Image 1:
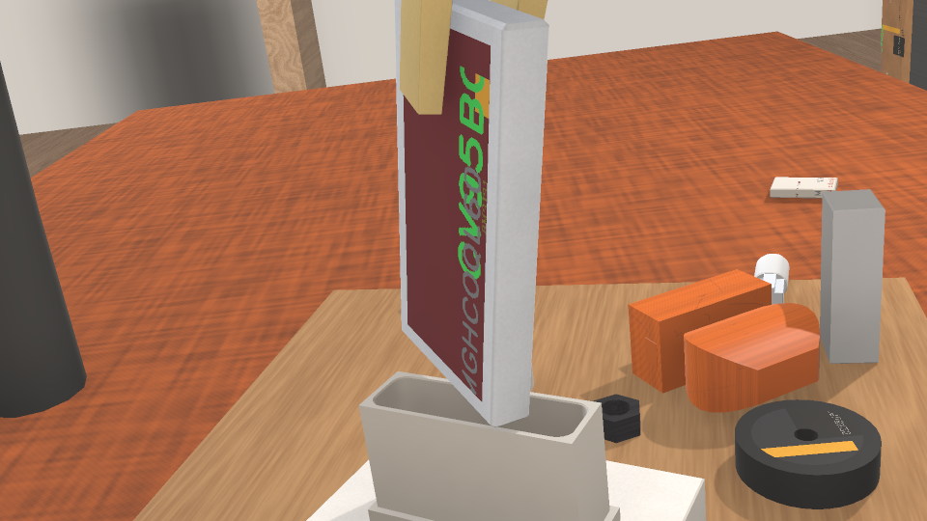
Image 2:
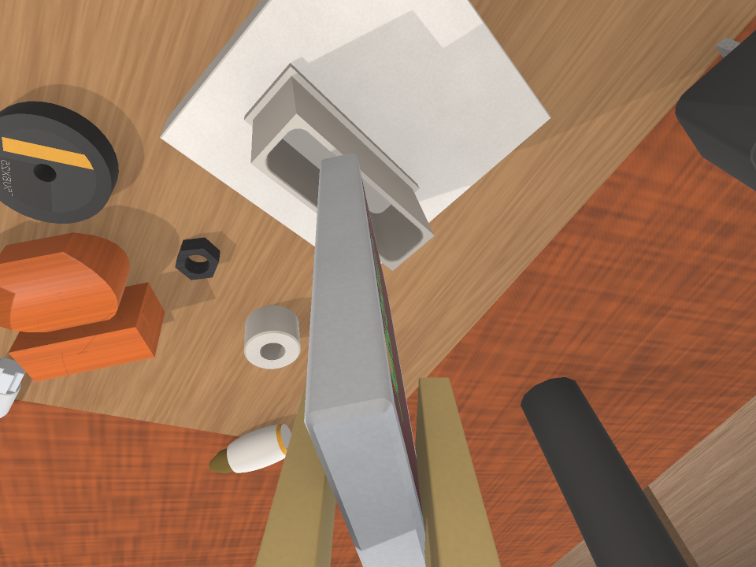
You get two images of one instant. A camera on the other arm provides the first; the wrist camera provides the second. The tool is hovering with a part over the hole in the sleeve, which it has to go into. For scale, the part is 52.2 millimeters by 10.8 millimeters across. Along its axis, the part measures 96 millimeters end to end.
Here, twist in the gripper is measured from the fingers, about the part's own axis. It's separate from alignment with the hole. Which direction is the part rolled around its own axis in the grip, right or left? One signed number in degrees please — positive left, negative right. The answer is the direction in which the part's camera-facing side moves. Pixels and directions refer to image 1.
-11

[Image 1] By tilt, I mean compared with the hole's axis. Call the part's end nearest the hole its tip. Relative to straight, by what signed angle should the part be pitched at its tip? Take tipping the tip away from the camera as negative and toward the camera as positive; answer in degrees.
+6°

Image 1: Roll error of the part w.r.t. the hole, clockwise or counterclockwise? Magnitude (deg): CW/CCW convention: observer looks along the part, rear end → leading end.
Clockwise, 33°

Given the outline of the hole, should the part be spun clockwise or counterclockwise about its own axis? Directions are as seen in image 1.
Counterclockwise

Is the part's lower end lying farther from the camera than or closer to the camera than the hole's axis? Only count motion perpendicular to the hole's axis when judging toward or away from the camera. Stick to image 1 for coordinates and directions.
Farther

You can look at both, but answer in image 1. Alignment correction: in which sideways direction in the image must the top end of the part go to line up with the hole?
Left

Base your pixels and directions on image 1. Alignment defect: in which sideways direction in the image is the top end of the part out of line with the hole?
Right

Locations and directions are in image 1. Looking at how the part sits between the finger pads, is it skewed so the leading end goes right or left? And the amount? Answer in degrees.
Right, 5°

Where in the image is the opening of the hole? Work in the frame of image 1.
[476, 404]

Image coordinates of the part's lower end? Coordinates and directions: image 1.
[460, 371]

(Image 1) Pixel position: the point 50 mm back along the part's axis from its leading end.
[462, 195]

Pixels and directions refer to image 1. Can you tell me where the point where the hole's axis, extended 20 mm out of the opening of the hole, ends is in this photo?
[467, 334]

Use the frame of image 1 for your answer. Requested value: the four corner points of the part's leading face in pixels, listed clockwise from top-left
[404, 332], [432, 324], [525, 417], [494, 427]

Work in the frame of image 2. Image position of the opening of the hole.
[351, 202]

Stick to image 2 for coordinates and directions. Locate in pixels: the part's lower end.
[357, 235]

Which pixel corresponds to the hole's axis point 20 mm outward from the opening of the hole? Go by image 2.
[360, 239]

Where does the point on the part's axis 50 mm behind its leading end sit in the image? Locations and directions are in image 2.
[366, 335]

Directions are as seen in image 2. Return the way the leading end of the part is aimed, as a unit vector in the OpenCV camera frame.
[-0.08, -0.53, 0.84]

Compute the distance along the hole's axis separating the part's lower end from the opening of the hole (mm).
5.7 mm

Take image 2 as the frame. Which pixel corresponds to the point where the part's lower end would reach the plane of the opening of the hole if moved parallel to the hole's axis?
[354, 225]

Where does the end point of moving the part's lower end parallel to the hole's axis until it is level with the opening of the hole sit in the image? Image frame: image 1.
[463, 390]

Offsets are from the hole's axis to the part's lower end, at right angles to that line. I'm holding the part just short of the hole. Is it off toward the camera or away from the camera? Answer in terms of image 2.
It's off away from the camera.

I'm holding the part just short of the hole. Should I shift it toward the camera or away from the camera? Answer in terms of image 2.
I should shift it toward the camera.
